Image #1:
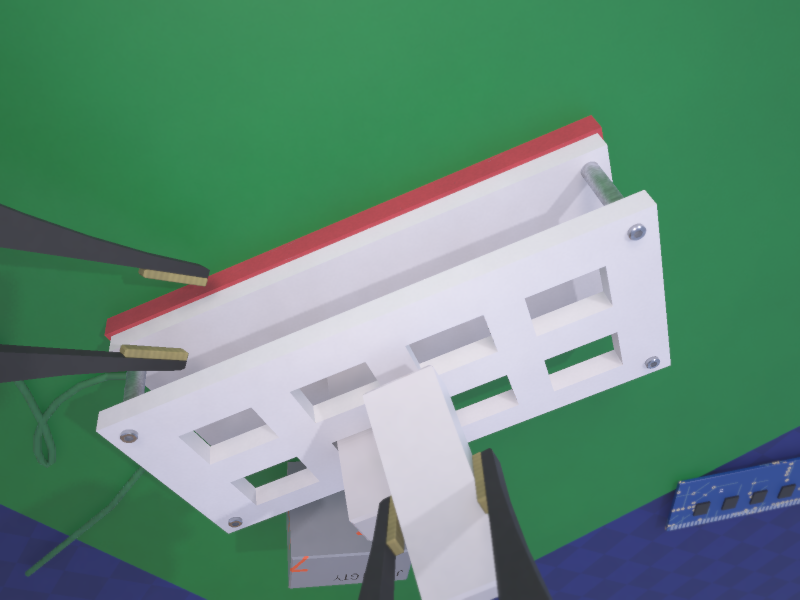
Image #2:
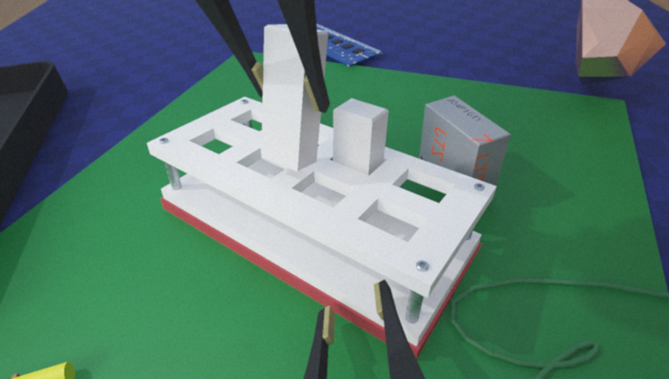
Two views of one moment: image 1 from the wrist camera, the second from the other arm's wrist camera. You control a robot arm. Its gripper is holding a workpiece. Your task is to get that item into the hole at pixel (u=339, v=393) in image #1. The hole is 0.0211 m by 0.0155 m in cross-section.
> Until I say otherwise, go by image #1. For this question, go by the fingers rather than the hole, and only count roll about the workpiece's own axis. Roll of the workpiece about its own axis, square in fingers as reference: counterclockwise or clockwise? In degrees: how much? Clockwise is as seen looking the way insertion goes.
7 degrees clockwise
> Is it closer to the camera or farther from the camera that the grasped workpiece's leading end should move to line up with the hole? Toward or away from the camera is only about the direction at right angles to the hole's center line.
farther
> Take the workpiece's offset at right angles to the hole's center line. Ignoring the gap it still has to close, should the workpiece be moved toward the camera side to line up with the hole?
No
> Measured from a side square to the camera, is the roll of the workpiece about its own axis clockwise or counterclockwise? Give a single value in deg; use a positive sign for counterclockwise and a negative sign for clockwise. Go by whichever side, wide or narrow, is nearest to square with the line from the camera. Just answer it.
10
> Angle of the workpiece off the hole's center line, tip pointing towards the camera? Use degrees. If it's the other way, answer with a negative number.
11
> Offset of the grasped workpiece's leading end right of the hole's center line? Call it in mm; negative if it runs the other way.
16.6
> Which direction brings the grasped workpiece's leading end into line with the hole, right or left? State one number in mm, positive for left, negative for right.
16.6
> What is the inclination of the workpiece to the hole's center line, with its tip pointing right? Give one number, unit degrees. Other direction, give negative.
-4
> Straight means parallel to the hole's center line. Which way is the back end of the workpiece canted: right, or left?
It's canted right.
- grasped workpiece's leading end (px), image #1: [404, 387]
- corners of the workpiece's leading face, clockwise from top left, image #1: [365, 392], [428, 364], [441, 383], [381, 408]
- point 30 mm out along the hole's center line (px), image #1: [356, 494]
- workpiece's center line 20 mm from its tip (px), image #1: [428, 459]
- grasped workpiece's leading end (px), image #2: [289, 161]
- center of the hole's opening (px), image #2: [323, 188]
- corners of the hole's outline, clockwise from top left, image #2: [291, 188], [314, 170], [355, 188], [333, 207]
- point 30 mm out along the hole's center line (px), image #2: [322, 121]
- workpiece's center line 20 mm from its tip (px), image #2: [291, 114]
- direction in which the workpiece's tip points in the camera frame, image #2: [-0.10, 0.89, 0.45]
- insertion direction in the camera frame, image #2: [-0.01, 0.80, 0.60]
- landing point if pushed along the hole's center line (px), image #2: [289, 174]
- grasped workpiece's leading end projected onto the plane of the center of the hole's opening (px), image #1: [399, 368]
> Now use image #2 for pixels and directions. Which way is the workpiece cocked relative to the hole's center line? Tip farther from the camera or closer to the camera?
closer
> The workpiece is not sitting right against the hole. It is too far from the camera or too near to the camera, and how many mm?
Too far from the camera, by 10.6 mm.
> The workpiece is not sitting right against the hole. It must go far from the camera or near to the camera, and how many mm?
Near to the camera, by 10.6 mm.
